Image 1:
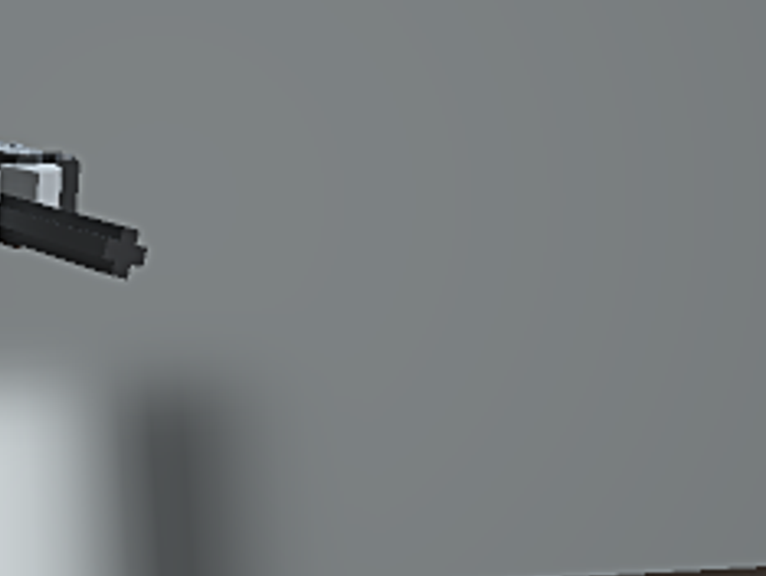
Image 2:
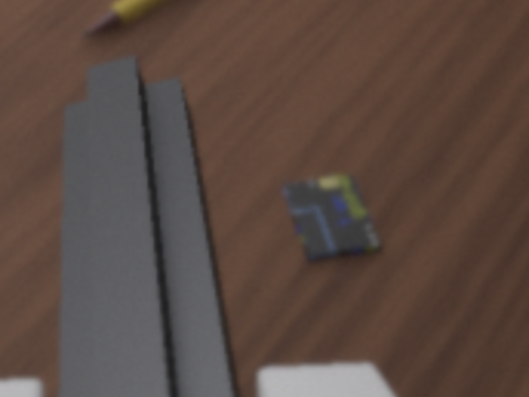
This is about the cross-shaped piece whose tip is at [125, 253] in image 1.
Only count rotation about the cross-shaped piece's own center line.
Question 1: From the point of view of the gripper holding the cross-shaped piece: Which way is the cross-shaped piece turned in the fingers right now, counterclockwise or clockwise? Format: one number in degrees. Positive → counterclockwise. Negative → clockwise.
+12
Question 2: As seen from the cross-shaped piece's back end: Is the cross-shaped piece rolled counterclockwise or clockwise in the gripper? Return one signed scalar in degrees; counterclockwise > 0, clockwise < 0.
+12
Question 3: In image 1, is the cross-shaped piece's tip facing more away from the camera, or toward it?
toward
